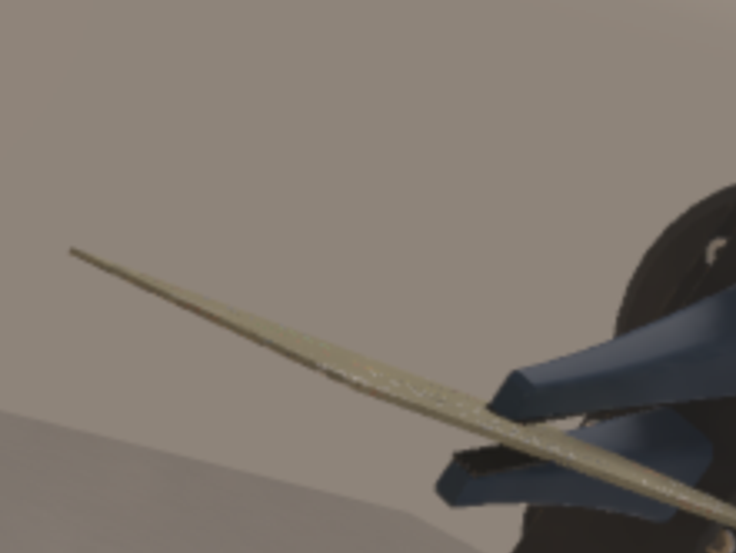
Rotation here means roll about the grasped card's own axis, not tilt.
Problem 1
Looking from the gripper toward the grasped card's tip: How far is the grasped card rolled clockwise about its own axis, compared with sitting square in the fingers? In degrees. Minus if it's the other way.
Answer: +22
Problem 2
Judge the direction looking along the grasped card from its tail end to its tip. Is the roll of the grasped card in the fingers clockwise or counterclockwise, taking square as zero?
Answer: Clockwise
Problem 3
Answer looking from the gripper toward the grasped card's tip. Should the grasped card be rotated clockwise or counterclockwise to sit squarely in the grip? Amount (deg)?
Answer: Counterclockwise, 22 deg
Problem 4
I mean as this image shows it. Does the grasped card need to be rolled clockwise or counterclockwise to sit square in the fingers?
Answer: Clockwise
